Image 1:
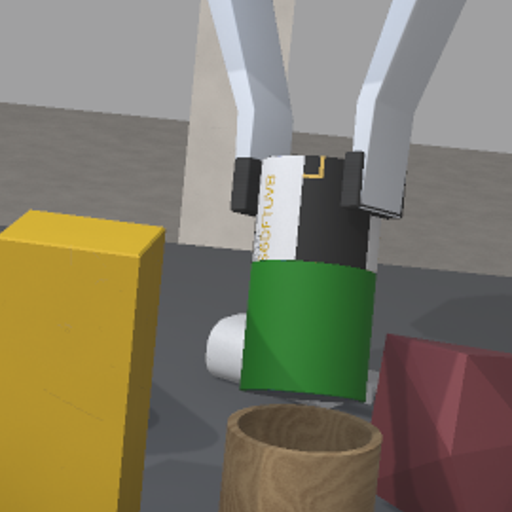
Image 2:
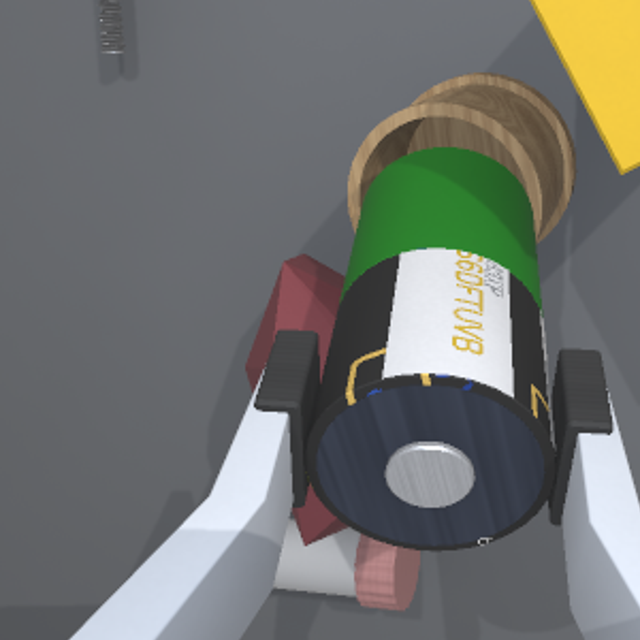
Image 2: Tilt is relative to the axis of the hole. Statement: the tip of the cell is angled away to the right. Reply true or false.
false
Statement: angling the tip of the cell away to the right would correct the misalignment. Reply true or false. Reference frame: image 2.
true
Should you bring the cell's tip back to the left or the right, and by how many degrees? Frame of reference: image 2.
The right, 12°
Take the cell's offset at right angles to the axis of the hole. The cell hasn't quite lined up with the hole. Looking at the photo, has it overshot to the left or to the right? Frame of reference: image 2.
It has overshot to the right.
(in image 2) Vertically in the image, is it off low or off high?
Low
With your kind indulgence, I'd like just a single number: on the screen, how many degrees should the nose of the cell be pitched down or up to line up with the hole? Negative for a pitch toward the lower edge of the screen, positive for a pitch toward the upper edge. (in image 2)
-16°
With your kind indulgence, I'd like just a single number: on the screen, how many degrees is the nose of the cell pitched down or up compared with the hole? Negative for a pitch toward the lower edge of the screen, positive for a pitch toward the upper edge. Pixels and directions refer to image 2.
+16°
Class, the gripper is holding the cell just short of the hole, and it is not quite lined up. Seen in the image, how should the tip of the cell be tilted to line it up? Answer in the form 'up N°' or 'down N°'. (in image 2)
down 16°
